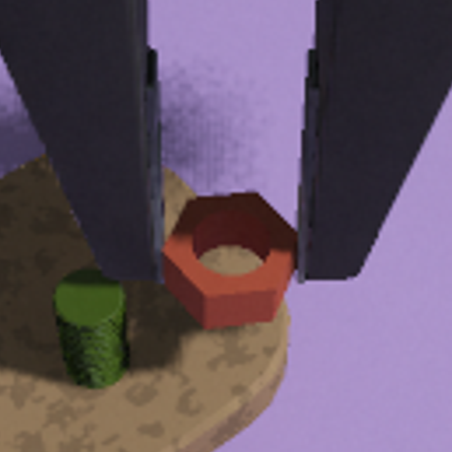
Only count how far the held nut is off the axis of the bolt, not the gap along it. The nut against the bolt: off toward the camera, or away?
away
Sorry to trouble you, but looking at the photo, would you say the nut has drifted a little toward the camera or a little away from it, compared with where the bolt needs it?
away
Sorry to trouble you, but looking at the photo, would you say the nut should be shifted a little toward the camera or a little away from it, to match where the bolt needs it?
toward
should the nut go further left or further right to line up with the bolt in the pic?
further left
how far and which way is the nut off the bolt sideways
11.7 mm right
